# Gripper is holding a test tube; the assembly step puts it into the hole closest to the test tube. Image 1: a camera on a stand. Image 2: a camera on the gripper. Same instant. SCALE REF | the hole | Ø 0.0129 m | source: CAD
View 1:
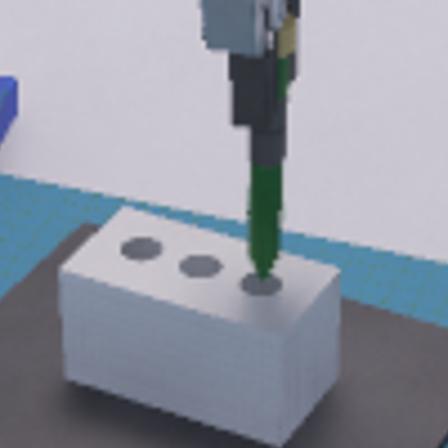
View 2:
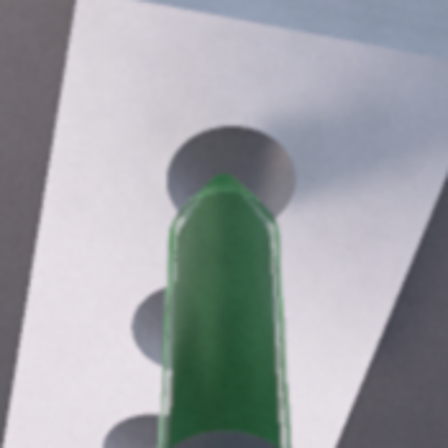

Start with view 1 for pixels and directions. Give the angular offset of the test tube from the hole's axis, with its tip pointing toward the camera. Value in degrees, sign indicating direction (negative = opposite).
-1
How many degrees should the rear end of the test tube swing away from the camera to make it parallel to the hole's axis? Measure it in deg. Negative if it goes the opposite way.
1
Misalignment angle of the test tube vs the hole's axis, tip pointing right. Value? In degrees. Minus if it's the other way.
-1
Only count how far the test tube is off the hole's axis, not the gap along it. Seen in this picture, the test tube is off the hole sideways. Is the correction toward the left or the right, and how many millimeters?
Toward the left, 1 mm
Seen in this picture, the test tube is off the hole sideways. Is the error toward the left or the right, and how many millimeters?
Toward the right, 1 mm
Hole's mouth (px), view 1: [260, 284]
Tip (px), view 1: [263, 279]
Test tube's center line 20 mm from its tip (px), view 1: [265, 221]
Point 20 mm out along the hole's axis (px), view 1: [261, 225]
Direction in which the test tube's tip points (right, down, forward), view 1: [-0.04, 0.77, 0.64]
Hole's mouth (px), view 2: [230, 181]
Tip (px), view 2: [223, 184]
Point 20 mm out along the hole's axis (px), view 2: [227, 308]
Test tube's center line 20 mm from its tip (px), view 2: [224, 309]
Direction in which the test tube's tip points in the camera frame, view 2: [0.07, -0.67, 0.74]
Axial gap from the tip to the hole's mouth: 1 mm
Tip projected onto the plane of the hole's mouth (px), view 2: [223, 177]
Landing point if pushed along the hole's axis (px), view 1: [263, 283]
